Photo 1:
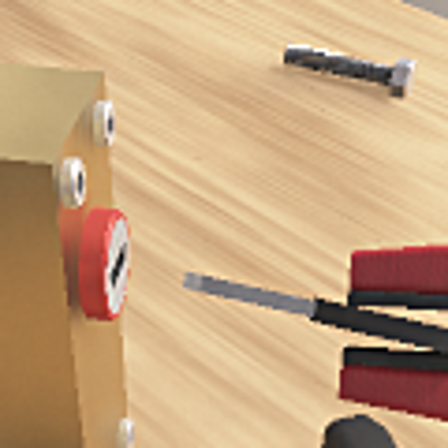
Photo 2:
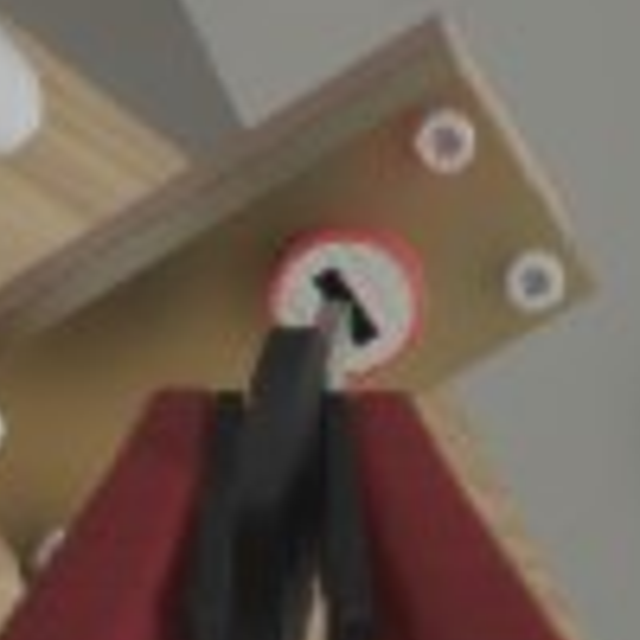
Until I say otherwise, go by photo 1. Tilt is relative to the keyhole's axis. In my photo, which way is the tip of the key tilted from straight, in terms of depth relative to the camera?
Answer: Toward the camera
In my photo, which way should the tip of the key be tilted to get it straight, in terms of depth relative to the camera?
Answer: Away from the camera
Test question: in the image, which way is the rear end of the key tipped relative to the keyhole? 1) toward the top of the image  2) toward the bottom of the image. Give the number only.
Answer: 2
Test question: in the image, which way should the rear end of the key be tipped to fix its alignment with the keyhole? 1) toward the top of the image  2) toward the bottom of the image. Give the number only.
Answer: 1
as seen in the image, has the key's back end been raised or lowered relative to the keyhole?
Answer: it's been lowered.
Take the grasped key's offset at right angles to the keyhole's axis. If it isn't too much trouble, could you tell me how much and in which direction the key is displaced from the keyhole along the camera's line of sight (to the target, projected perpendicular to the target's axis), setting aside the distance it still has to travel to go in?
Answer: 1.3 mm toward the camera
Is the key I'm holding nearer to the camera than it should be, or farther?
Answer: It's nearer than it should be.
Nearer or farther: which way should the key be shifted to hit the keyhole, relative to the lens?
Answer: Farther
